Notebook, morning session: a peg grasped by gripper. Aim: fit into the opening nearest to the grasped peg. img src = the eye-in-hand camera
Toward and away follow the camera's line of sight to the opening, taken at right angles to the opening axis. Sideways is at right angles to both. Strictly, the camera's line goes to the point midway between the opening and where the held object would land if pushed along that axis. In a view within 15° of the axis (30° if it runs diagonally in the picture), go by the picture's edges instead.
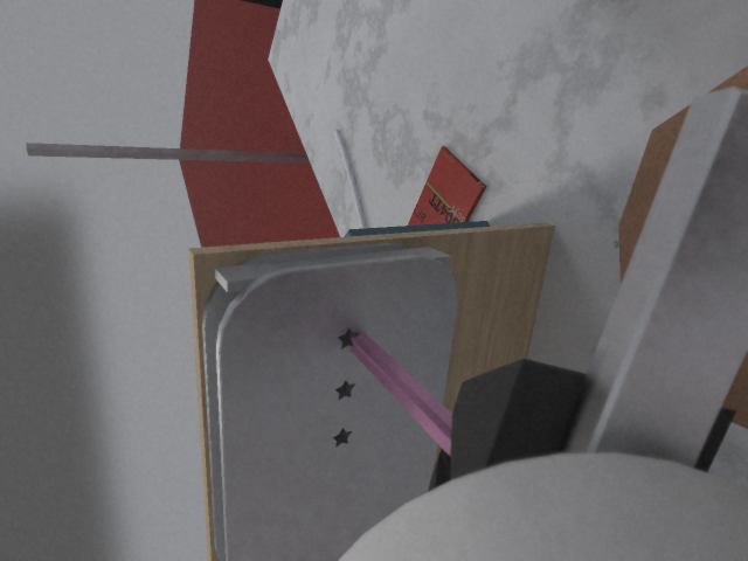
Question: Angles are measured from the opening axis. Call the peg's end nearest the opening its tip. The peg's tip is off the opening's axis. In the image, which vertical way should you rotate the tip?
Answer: Down
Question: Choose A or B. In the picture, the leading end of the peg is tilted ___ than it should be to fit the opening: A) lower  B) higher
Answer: B
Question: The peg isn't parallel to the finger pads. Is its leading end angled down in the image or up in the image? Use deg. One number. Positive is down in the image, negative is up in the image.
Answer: -1
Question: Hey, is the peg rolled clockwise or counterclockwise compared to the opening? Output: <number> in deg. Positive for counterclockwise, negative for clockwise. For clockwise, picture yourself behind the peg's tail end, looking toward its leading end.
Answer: -12
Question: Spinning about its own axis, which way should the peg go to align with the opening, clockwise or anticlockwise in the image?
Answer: It should go anticlockwise.
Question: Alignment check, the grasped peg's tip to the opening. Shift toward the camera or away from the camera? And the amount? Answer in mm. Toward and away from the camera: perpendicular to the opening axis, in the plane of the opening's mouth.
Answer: Toward, 3.6 mm
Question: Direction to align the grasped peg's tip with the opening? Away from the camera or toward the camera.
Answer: Toward
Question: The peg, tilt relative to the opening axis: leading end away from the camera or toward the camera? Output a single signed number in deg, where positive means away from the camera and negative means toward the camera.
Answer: 3
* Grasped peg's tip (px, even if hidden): (358, 341)
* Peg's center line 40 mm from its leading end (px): (432, 414)
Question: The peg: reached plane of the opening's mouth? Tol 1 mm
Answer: Yes
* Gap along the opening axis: 0.3 mm
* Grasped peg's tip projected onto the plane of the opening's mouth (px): (358, 340)
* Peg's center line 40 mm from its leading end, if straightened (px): (442, 410)
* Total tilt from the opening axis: 4 deg
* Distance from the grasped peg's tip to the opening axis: 3.9 mm
